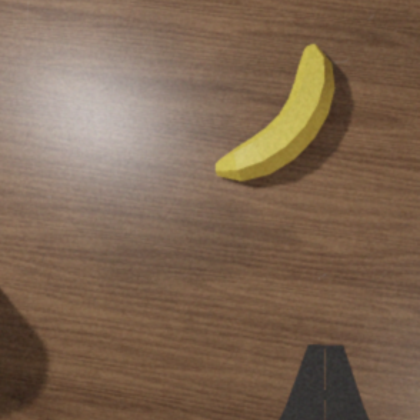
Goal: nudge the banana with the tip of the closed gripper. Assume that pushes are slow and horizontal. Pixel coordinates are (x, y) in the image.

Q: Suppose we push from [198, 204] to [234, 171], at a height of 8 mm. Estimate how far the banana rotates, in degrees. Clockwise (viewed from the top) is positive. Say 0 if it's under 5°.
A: 0
